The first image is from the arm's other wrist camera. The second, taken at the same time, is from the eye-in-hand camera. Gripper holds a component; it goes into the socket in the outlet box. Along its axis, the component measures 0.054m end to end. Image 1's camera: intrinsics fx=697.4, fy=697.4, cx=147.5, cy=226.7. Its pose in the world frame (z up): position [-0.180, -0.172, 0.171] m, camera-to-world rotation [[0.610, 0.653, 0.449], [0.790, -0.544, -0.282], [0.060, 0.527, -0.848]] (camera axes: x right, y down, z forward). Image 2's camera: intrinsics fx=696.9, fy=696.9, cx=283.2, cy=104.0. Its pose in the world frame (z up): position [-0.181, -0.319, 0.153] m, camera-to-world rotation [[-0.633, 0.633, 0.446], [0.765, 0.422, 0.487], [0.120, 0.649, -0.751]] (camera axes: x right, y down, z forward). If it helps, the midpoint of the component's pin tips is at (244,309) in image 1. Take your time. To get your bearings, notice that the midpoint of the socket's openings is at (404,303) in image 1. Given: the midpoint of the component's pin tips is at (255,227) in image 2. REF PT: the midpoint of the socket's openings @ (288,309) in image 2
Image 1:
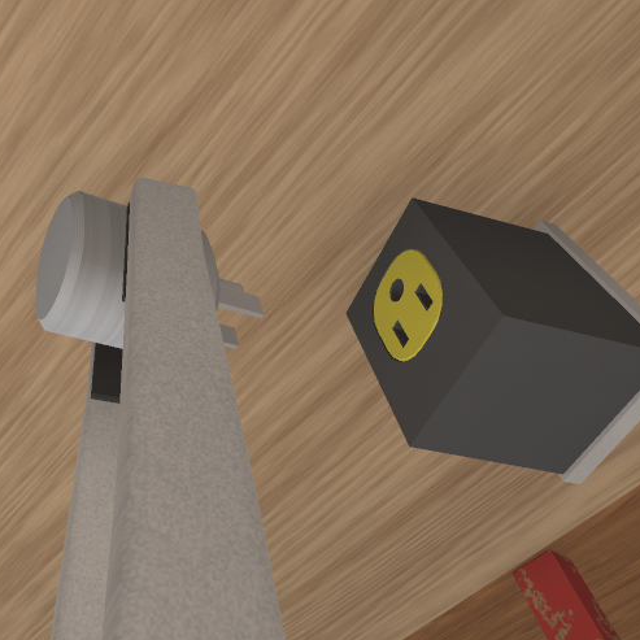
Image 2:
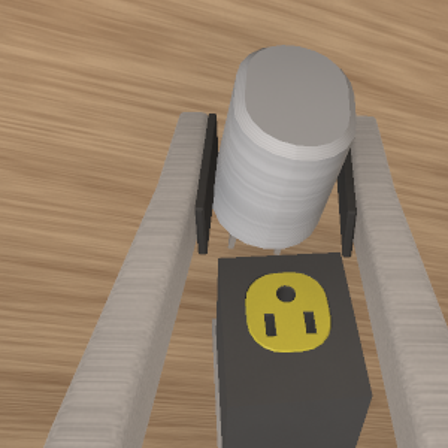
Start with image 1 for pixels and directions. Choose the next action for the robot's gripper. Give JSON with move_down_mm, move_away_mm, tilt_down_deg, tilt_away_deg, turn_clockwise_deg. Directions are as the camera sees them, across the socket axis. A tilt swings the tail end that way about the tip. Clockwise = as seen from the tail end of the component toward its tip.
{"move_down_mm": -10.6, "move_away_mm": -7.3, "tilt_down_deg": 3, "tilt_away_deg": 8, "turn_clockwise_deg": -7}
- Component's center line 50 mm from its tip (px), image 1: (67,260)
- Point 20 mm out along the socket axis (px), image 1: (337,288)
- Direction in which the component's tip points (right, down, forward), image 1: [0.90, 0.27, 0.34]
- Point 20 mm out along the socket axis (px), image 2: (293,271)
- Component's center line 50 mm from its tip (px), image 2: (294,103)
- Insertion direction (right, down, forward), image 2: [-0.08, 0.76, 0.64]
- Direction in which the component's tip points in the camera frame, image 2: [-0.21, 0.70, 0.69]
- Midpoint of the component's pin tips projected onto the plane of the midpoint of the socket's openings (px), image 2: (248,311)
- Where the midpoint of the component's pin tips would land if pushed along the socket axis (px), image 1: (382,338)
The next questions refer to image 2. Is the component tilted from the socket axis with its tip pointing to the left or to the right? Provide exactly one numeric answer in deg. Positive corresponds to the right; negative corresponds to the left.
-8
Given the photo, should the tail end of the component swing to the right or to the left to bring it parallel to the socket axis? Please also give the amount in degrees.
Left, 8°
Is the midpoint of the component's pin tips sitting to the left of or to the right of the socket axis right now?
Left
